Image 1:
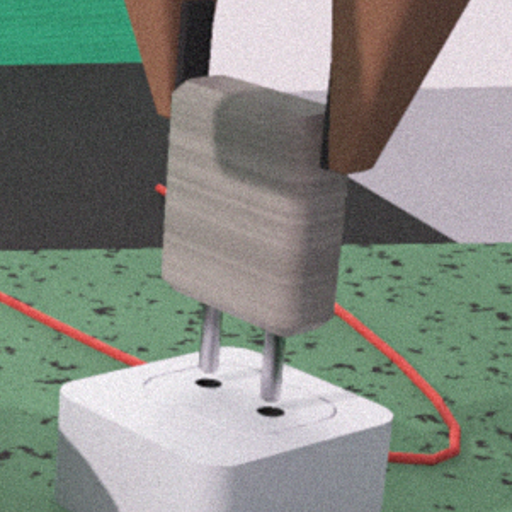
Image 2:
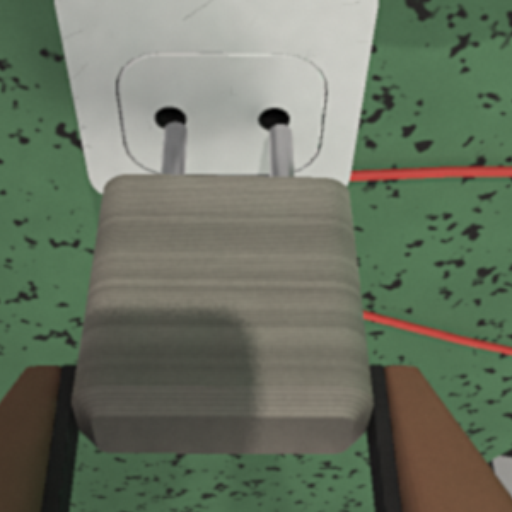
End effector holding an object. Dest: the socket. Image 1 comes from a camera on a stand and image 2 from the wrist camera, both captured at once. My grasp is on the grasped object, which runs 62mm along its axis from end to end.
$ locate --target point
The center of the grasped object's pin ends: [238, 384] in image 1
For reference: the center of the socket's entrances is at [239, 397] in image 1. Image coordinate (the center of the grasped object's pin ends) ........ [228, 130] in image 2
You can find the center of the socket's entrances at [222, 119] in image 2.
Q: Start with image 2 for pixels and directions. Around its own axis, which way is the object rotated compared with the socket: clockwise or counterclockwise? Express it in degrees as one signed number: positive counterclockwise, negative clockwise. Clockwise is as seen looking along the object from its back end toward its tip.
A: -1
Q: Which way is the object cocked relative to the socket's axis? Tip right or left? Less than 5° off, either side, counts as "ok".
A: ok
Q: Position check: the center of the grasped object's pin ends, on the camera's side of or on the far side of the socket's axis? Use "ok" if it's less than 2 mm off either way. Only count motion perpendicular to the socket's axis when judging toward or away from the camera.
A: ok
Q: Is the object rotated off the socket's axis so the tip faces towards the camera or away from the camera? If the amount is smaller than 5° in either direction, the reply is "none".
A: none
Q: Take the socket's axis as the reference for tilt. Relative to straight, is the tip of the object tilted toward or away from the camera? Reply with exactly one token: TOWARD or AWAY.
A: AWAY
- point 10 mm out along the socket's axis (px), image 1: [243, 352]
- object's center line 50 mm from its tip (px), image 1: [256, 152]
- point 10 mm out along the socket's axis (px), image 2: [222, 158]
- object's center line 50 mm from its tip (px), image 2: [224, 362]
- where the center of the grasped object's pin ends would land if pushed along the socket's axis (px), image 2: [228, 121]
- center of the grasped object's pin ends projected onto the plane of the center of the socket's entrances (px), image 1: [237, 395]
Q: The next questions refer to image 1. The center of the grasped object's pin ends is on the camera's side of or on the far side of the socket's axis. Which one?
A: far side
